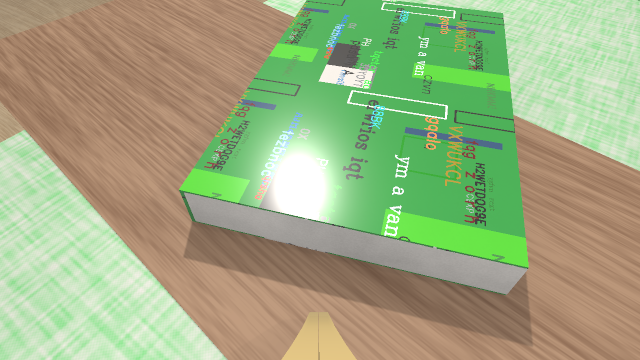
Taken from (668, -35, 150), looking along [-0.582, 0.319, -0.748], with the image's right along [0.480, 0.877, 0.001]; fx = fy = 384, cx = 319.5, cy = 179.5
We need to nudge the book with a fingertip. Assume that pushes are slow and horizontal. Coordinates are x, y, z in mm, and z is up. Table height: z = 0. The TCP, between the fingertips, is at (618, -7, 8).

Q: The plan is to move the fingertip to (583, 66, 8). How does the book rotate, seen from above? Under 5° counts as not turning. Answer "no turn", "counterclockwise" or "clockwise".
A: counterclockwise

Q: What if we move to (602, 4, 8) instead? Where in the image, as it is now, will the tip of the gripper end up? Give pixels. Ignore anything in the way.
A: (325, 271)

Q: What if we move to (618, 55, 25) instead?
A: (457, 224)

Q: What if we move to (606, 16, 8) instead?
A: (356, 265)

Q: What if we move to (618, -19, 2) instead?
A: (292, 337)
